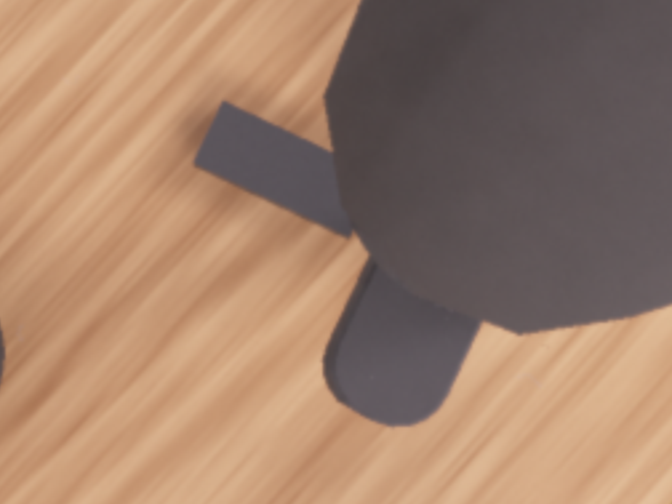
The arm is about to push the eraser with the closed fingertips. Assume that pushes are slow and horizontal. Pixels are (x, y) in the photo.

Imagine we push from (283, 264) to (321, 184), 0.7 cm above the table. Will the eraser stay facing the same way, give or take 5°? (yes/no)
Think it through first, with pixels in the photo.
In the photo, it goes mostly up.
The center of mass is at (286, 170).
The push's line passes right of the center of mass.
Pushing up, right of the center of mass, turns it counterclockwise.
Answer: no
